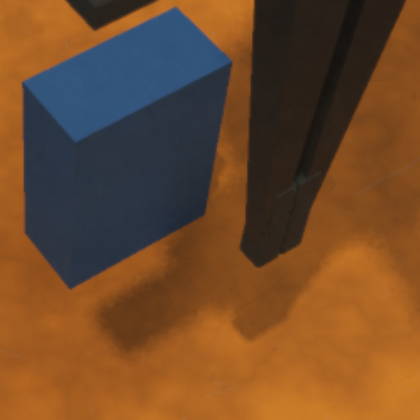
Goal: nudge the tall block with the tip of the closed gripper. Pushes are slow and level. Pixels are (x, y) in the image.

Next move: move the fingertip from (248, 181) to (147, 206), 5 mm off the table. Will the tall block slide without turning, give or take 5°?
Yes
